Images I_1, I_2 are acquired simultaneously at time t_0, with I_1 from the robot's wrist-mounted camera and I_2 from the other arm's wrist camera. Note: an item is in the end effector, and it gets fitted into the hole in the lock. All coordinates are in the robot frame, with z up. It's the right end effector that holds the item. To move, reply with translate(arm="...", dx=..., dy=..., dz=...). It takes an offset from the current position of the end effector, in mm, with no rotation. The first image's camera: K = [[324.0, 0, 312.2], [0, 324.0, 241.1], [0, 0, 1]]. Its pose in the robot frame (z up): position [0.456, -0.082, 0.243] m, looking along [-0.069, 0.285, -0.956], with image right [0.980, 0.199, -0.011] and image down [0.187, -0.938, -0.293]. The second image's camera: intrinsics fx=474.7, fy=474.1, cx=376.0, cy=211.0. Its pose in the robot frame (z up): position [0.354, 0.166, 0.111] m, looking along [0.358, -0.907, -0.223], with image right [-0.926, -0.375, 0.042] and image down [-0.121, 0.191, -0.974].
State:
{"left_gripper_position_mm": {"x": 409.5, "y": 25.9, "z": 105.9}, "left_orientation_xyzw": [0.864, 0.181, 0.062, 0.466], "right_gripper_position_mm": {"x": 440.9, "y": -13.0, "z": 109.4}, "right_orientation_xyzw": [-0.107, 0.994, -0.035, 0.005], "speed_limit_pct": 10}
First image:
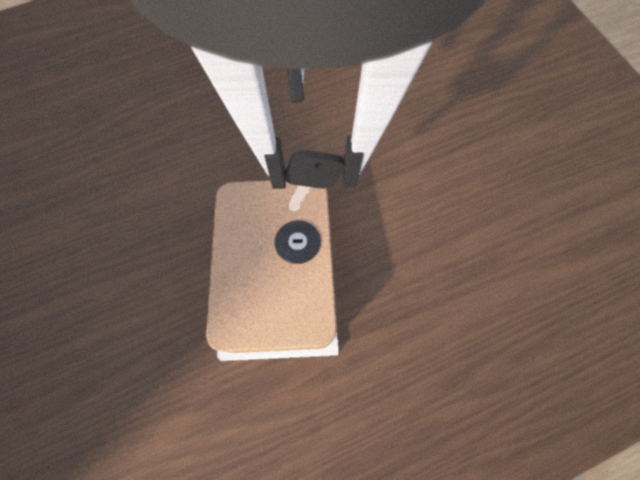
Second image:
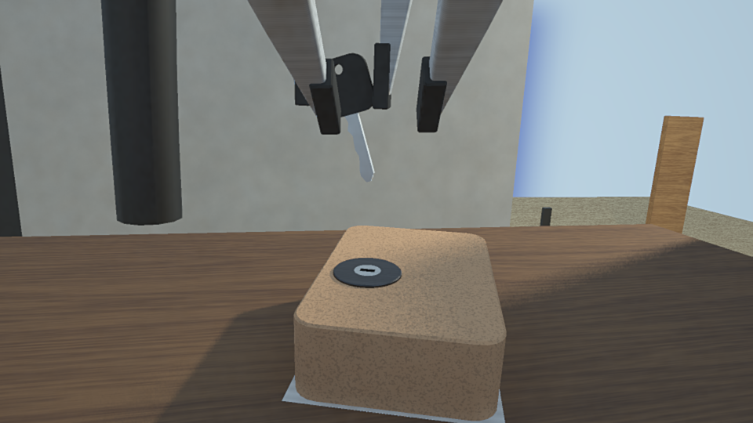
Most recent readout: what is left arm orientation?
[0.864, 0.181, 0.062, 0.466]
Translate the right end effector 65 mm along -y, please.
translate(arm="right", dx=0.0, dy=-65.0, dz=0.0)
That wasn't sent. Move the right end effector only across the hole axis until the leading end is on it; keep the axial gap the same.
translate(arm="right", dx=0.6, dy=-2.4, dz=0.2)
